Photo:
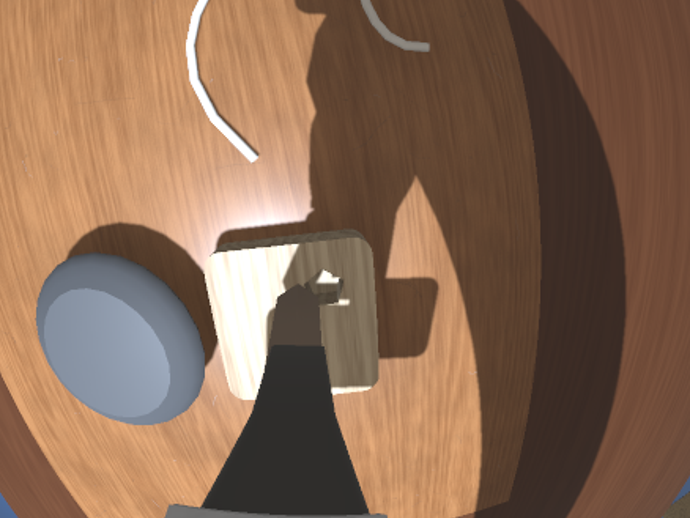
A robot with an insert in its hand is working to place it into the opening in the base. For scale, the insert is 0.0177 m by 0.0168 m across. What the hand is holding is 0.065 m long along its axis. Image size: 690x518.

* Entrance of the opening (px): (324,289)
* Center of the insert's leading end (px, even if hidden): (297,302)
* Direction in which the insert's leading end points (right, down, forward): [0.04, -0.24, 0.97]
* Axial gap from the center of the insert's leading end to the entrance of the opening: 9.8 mm
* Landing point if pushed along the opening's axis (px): (298,294)
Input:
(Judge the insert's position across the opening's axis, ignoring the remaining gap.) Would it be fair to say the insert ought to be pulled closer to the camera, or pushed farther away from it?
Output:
pulled
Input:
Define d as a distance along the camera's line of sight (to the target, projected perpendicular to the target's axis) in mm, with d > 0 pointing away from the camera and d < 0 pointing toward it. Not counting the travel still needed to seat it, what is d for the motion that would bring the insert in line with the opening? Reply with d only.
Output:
-2.5
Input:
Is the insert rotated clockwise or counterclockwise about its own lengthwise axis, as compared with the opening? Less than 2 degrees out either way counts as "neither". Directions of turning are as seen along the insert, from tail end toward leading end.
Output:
Clockwise
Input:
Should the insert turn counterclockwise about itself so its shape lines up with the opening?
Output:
Yes
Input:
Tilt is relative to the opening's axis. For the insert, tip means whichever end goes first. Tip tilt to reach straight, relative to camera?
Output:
3° away from the camera.
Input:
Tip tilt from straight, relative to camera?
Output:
3° toward the camera.
